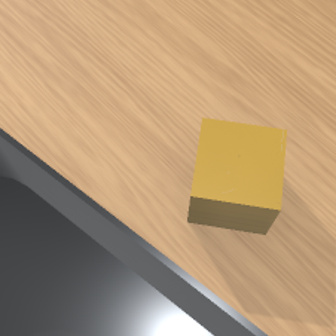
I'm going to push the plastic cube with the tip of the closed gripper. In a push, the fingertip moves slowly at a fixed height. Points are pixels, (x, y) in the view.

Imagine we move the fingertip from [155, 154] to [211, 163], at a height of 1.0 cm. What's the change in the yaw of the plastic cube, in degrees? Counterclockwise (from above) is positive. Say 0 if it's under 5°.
-28
